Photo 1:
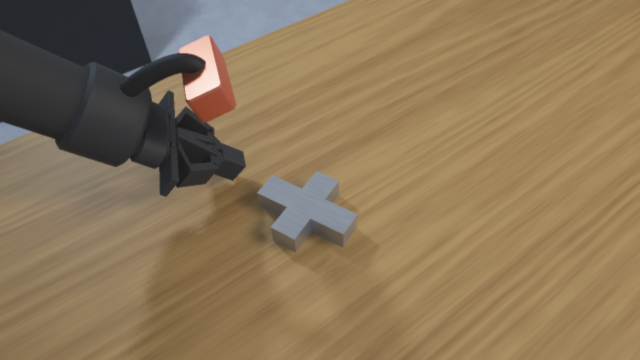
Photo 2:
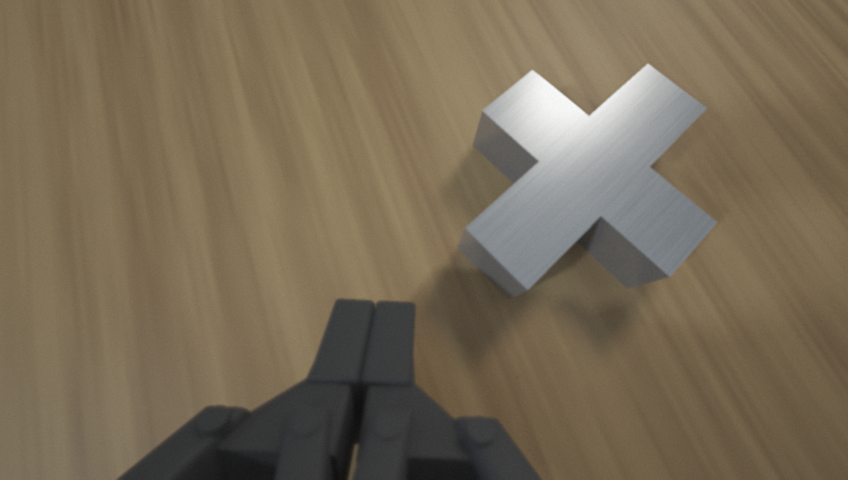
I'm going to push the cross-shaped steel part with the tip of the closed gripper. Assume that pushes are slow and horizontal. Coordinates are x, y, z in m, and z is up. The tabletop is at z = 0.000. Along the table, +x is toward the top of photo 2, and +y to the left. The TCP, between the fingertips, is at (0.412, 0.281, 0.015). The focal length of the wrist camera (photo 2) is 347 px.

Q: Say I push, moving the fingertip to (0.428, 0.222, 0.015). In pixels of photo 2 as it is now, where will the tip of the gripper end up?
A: (587, 273)

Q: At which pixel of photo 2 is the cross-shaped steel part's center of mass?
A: (579, 179)

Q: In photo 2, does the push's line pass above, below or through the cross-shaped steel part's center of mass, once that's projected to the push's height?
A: Below it

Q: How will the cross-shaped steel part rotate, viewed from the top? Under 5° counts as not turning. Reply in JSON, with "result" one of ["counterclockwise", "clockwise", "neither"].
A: {"result": "counterclockwise"}
